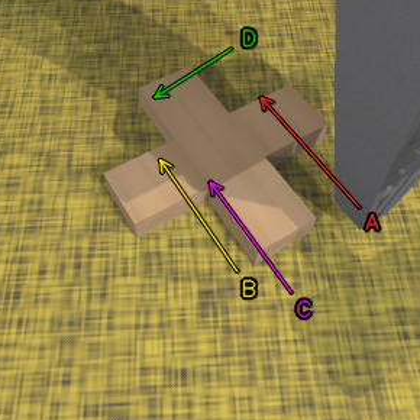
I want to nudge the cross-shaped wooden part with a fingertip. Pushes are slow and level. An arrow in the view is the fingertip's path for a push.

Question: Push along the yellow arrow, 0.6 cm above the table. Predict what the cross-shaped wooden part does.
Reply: It slides, and turns clockwise by about 25° (seen from above).

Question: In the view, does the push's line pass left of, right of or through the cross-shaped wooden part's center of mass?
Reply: Left of it

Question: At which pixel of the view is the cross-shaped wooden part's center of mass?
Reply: [219, 155]

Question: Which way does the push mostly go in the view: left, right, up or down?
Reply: up
